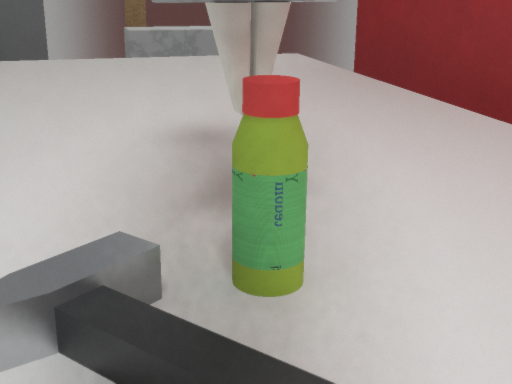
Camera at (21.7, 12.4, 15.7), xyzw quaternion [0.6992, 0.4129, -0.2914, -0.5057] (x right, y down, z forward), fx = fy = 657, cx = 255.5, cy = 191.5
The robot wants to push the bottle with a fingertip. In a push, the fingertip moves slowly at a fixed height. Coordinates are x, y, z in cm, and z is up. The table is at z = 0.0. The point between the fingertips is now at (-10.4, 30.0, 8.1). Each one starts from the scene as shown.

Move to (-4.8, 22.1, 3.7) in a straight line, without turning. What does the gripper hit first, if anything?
The bottle

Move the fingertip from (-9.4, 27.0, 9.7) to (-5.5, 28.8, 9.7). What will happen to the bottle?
It starts to tip over.
